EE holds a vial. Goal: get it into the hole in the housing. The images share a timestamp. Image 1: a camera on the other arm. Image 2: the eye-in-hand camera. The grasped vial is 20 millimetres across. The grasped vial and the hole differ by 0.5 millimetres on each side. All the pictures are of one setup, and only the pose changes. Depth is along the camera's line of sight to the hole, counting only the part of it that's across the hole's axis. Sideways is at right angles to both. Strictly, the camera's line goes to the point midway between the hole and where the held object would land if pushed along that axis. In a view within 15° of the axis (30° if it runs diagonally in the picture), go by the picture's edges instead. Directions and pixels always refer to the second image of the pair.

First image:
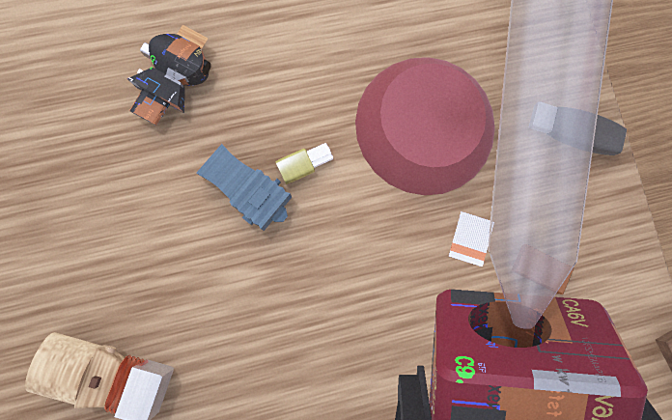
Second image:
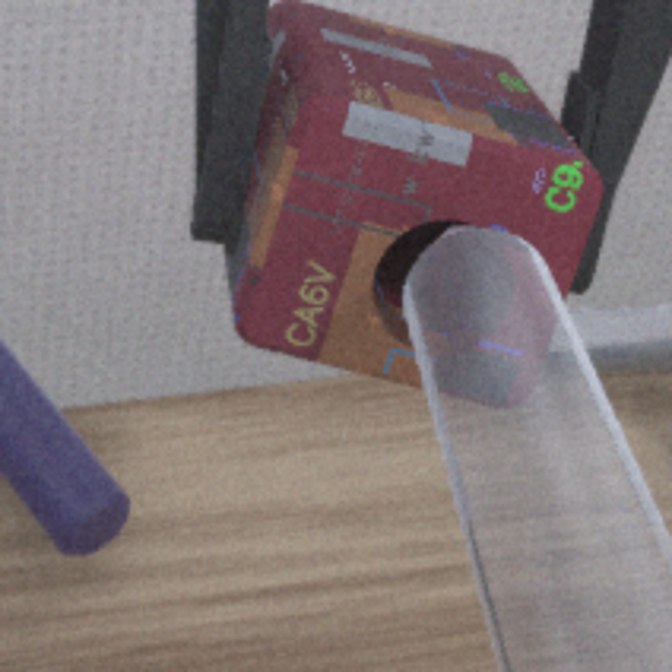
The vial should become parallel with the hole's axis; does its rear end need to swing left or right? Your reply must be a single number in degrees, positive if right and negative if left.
+3
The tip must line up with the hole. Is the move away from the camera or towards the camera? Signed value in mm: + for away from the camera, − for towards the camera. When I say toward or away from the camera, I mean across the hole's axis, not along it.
+8
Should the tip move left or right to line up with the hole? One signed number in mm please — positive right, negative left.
-5
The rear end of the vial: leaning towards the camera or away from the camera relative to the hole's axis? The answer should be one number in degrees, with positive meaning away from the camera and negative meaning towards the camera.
+3
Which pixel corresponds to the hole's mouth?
(443, 287)
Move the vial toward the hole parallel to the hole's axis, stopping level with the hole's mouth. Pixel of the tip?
(451, 228)

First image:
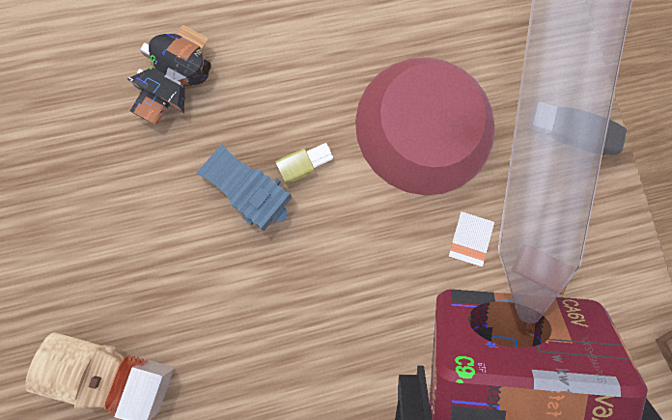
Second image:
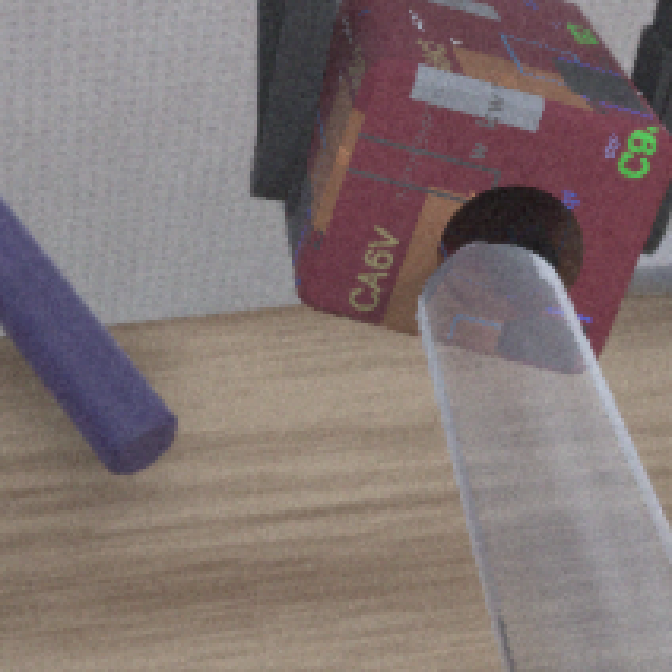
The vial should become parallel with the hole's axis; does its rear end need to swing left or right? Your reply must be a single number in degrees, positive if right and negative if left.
+1
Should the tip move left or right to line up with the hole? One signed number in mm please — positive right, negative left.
+5
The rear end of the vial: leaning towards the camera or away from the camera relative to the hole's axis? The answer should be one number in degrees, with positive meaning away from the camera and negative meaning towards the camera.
-2
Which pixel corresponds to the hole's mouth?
(511, 253)
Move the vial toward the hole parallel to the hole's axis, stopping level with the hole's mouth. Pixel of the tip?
(473, 256)

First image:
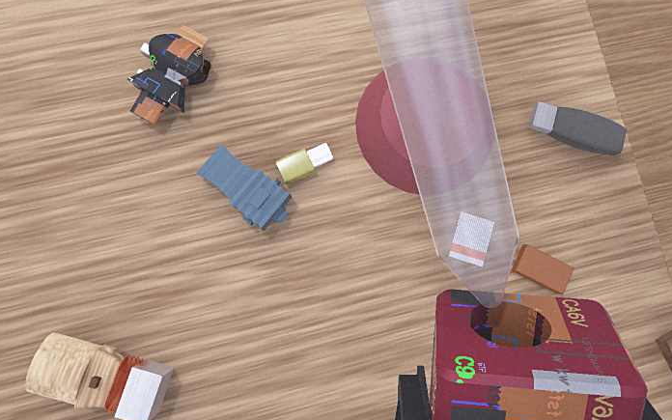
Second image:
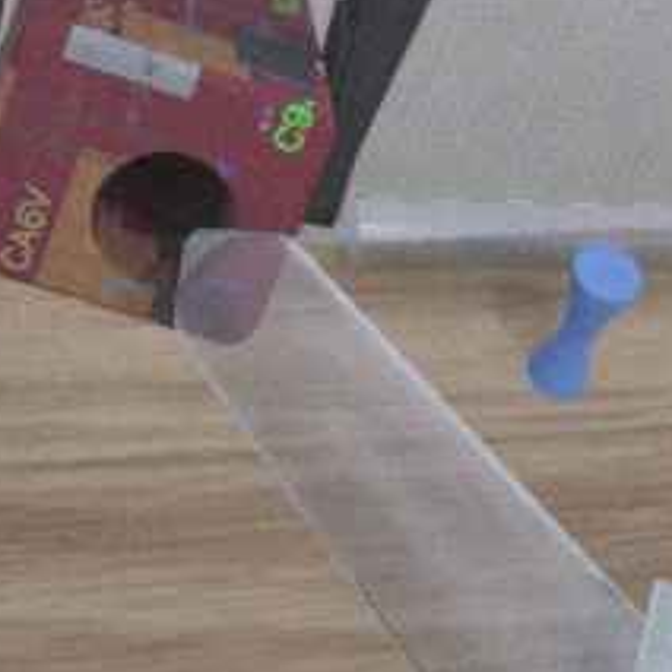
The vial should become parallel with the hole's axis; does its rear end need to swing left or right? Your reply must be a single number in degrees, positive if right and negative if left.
-19
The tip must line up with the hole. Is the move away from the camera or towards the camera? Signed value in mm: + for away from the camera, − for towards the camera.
-1
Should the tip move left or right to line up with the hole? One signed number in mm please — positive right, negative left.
-5
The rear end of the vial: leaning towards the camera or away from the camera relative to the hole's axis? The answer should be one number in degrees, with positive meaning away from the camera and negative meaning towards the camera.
-1
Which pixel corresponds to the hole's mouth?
(164, 220)
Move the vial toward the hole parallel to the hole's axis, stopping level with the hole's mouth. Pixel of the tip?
(200, 226)

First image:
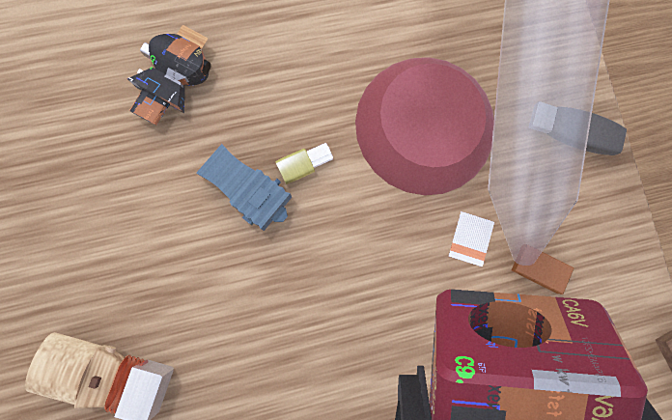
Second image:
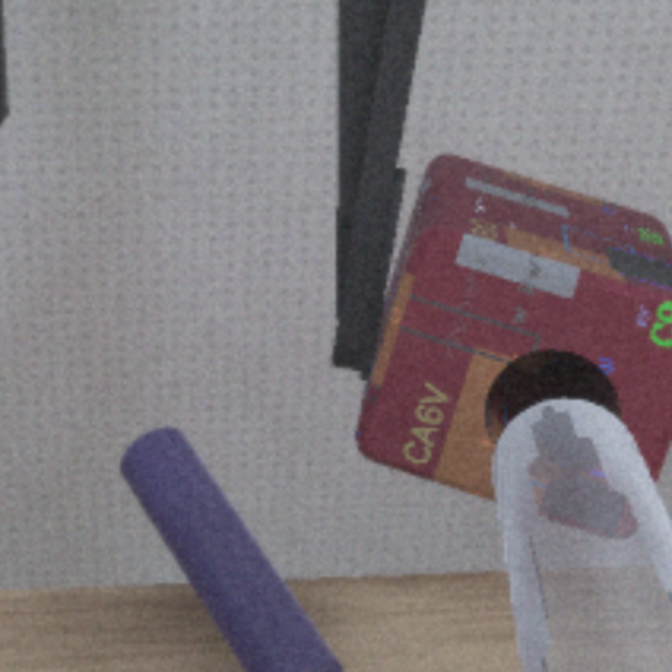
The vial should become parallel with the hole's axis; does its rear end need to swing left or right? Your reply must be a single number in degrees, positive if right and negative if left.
-3
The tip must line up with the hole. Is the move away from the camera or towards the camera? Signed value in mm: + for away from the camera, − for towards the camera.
+3
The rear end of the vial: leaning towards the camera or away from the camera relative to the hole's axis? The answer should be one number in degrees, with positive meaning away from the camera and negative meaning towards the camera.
-4
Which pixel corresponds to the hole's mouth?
(552, 414)
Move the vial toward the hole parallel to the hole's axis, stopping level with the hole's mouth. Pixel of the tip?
(551, 395)
